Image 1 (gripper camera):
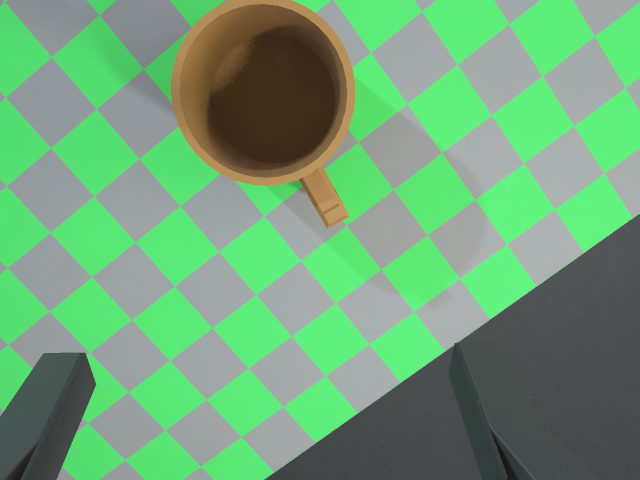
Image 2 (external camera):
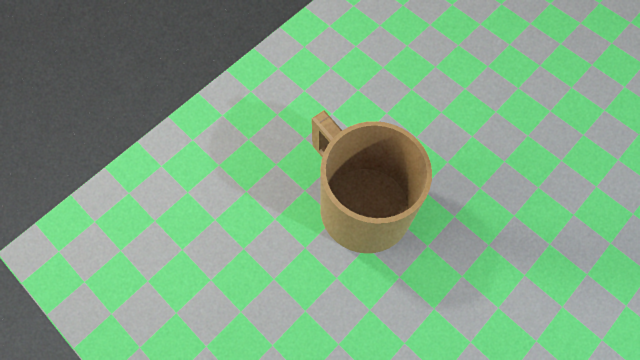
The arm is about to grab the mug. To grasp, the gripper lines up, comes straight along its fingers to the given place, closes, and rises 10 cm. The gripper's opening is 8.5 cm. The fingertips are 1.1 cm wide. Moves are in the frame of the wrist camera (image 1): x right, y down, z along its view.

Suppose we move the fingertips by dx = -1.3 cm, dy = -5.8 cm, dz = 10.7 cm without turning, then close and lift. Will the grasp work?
No.
